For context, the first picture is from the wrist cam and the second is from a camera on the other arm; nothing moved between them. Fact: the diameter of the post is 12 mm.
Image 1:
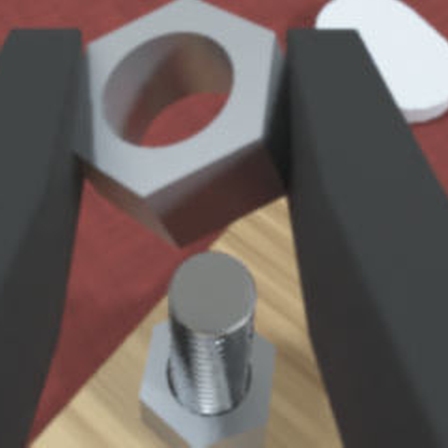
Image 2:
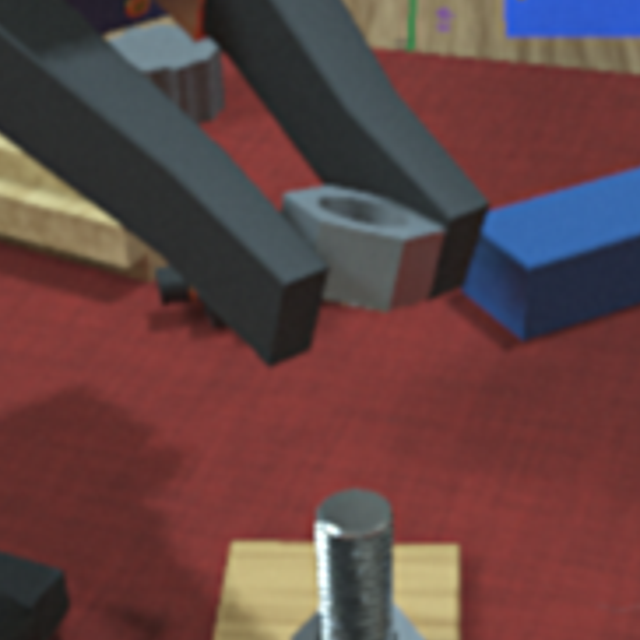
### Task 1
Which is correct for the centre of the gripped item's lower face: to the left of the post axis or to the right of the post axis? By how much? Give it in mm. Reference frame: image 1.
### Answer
Left, 2 mm
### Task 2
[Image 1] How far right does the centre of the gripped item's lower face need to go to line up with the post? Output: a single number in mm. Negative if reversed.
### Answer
+2
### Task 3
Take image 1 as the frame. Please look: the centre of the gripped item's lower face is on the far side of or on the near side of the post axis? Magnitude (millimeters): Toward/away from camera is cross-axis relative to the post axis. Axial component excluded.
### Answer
Near side, 3 mm
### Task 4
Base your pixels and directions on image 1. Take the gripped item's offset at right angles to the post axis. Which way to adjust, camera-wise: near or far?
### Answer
Far.
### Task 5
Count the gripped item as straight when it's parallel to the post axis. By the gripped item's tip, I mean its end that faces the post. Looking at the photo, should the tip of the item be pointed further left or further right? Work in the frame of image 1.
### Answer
It should be pointed further left.
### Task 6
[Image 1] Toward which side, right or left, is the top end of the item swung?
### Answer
left
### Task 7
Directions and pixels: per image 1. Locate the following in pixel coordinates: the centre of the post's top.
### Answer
(212, 290)
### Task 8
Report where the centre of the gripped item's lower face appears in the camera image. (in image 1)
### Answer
(199, 145)
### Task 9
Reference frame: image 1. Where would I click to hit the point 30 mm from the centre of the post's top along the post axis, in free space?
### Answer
(219, 158)
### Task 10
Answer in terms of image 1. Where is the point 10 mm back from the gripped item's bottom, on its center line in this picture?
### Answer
(167, 88)
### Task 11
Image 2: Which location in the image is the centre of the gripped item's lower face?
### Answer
(348, 284)
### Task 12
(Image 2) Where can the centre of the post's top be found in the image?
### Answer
(354, 511)
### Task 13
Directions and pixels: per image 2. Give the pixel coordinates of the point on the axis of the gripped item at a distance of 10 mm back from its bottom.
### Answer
(364, 212)
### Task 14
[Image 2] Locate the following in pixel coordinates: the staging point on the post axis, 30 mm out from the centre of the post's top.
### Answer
(350, 338)
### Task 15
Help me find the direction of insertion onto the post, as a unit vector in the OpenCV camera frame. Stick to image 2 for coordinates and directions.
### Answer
[0.03, 0.75, 0.66]
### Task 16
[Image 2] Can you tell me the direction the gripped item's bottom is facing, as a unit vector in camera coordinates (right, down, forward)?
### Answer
[-0.20, 0.86, 0.47]
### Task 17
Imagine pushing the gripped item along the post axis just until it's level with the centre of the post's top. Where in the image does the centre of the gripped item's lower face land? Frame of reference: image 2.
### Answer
(354, 496)
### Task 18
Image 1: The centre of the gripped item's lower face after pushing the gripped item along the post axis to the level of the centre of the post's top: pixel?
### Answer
(196, 311)
